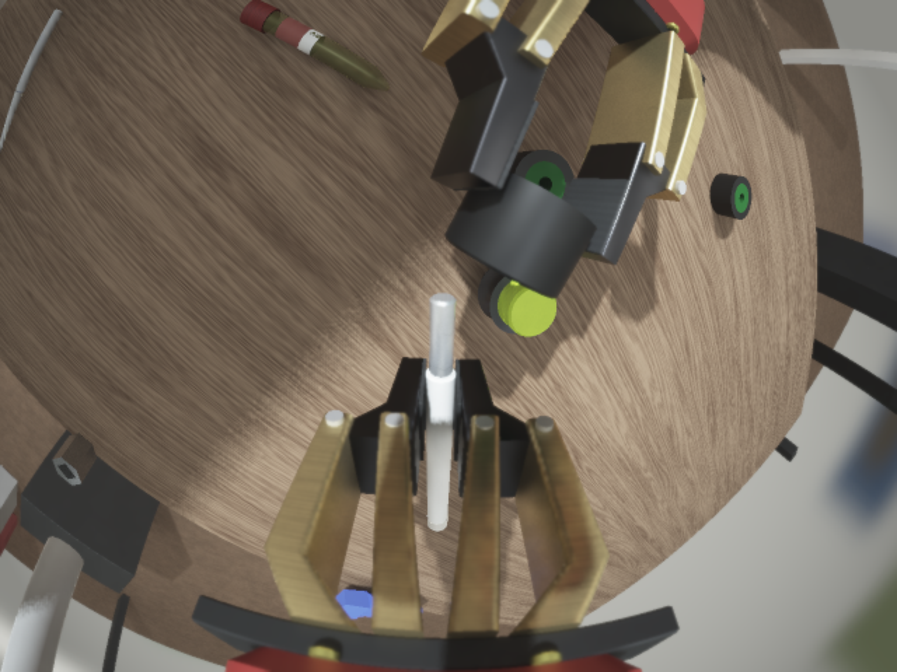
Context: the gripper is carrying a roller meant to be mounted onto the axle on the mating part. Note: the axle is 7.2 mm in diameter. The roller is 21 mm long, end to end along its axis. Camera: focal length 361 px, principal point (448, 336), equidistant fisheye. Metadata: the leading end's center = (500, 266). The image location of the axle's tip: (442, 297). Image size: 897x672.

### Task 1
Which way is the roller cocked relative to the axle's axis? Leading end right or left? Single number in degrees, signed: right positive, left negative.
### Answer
-24
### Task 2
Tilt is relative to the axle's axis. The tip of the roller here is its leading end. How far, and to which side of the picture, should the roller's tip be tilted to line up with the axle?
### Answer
24° to the right
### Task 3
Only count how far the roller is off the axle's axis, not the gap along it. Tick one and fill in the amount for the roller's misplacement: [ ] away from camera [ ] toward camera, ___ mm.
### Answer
Away from camera, 3 mm
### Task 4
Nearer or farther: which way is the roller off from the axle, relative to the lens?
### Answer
Farther
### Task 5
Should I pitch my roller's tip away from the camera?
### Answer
Yes.
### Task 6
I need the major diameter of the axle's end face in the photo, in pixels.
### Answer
22 px
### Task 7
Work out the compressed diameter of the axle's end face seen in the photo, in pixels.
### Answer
9 px
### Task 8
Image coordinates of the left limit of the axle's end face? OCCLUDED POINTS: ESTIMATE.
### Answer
(432, 296)
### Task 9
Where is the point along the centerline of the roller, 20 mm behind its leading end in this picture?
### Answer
(536, 201)
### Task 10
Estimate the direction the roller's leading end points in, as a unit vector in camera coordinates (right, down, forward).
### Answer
[-0.45, 0.83, 0.32]
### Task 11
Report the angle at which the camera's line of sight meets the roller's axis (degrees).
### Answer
85°
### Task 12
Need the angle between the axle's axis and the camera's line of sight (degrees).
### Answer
65°
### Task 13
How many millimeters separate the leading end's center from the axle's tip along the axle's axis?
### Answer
9 mm
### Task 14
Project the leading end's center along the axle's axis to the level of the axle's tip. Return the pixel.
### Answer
(497, 296)
